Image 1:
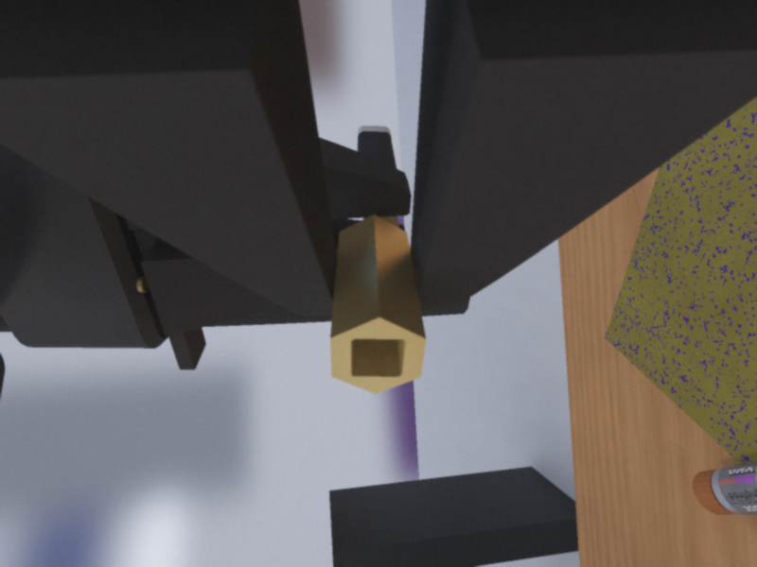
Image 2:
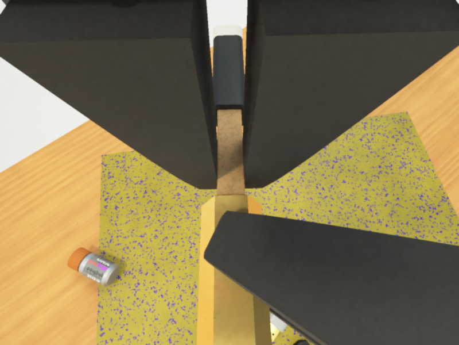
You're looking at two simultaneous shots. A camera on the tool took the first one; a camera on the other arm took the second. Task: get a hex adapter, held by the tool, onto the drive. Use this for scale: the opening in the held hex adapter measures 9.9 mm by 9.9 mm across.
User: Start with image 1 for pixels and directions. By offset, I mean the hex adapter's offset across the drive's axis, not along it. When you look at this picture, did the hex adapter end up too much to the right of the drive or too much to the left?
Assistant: left
